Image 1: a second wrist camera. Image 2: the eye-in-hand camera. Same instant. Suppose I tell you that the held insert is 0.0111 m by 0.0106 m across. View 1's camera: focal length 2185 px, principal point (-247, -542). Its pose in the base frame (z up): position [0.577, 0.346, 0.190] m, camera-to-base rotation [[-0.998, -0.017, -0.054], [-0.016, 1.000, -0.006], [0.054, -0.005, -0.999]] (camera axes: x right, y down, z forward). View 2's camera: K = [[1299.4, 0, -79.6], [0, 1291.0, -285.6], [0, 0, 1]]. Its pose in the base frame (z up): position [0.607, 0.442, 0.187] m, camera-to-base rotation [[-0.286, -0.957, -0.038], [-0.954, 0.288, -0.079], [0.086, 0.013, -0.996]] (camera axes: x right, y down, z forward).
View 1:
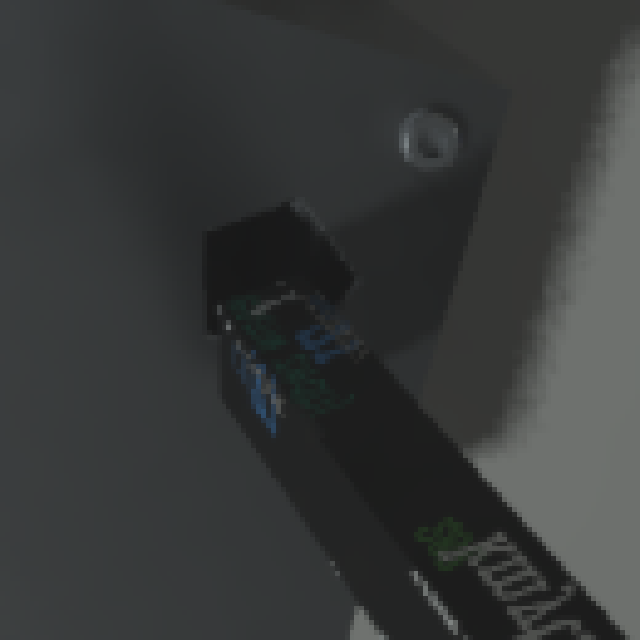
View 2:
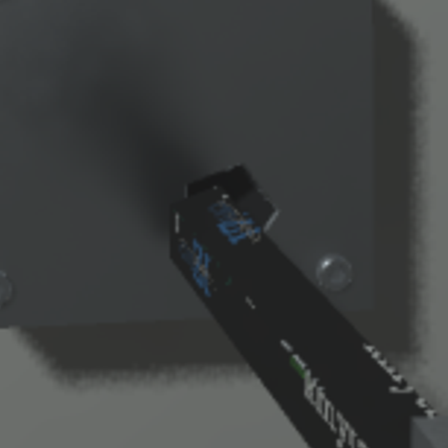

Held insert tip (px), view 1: (278, 346)
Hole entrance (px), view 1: (274, 282)
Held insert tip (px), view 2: (204, 228)
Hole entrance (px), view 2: (228, 213)
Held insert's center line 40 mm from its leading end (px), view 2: (340, 388)
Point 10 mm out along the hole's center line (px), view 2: (254, 245)
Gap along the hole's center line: 2.5 mm
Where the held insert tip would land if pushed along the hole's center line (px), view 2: (199, 220)
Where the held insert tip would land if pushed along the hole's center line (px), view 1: (269, 333)

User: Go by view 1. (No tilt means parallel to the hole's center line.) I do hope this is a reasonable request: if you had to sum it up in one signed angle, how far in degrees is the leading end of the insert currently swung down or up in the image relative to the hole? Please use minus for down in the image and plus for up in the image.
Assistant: -2°

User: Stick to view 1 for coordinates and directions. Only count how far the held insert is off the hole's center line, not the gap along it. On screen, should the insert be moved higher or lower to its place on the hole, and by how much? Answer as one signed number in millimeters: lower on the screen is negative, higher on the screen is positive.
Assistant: +4.0 mm

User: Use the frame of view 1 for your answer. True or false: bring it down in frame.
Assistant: False

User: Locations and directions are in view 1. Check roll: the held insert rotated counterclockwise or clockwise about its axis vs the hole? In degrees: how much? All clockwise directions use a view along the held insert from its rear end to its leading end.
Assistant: 0°

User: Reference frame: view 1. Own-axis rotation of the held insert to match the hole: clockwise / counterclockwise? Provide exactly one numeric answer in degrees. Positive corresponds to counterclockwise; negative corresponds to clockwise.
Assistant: 0

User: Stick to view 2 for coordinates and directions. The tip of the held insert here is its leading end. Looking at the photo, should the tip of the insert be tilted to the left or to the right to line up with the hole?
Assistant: To the right.

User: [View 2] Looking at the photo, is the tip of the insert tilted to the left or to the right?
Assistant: To the left.

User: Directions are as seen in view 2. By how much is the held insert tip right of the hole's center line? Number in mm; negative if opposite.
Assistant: -3.9

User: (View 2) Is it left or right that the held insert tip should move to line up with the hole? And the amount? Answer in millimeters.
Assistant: Right, 3.9 mm
